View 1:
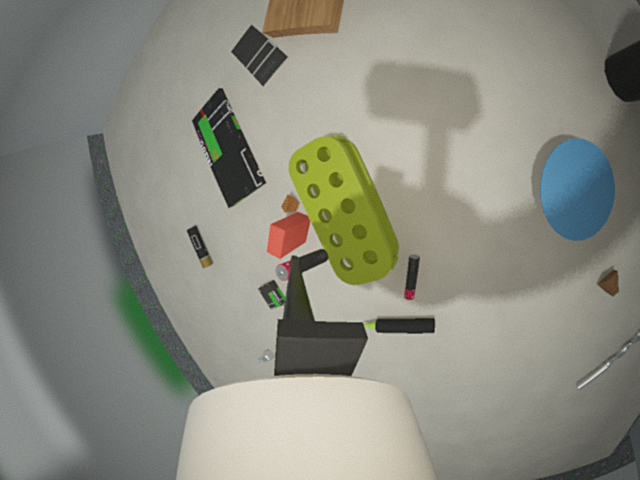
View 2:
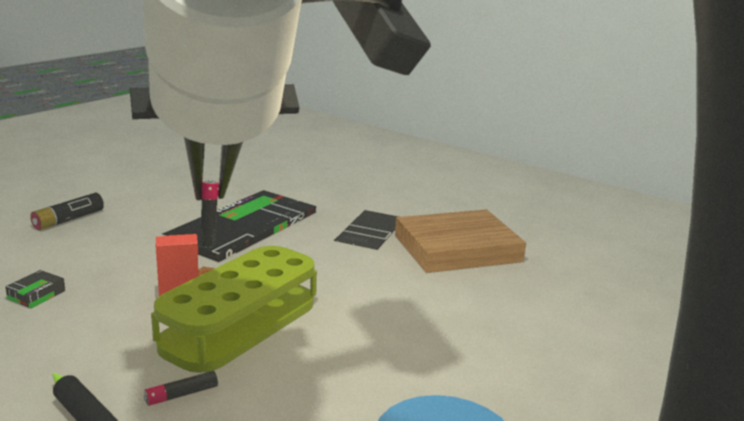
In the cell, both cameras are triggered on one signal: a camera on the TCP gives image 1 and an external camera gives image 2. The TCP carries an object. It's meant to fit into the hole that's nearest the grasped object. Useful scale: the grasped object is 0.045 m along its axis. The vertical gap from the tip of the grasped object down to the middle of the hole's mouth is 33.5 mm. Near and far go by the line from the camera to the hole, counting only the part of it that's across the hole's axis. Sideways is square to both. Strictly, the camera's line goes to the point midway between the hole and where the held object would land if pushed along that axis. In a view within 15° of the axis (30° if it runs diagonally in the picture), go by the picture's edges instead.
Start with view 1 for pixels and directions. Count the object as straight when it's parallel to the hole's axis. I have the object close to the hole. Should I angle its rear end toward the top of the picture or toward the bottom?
Bottom
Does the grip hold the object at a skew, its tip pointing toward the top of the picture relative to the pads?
No
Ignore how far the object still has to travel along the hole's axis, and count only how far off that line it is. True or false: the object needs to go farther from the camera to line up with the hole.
True
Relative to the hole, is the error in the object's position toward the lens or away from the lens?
Toward the lens
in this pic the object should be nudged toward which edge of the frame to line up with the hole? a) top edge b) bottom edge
a
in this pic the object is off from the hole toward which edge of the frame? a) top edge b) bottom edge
b
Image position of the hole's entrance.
(336, 240)
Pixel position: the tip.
(322, 255)
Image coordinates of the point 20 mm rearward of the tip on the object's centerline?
(306, 262)
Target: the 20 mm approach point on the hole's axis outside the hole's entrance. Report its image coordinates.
(325, 248)
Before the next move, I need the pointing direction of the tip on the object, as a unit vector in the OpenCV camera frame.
[0.56, -0.18, 0.81]
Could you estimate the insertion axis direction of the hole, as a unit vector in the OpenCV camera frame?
[0.45, -0.32, 0.83]
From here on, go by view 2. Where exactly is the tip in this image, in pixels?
(207, 245)
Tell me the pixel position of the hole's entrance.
(206, 286)
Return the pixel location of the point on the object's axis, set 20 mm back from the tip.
(208, 216)
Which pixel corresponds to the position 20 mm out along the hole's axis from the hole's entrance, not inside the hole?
(205, 260)
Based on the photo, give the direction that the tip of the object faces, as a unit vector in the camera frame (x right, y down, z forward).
[-0.09, 0.97, 0.22]
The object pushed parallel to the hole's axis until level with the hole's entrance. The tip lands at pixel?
(209, 288)
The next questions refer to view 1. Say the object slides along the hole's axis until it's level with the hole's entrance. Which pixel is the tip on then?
(340, 240)
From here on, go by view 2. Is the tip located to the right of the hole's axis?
Yes
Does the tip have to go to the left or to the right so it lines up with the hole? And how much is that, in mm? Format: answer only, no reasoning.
1.4 mm left
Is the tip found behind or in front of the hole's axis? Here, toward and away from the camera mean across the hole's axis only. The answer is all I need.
In front
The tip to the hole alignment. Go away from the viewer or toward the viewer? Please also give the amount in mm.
3.7 mm away
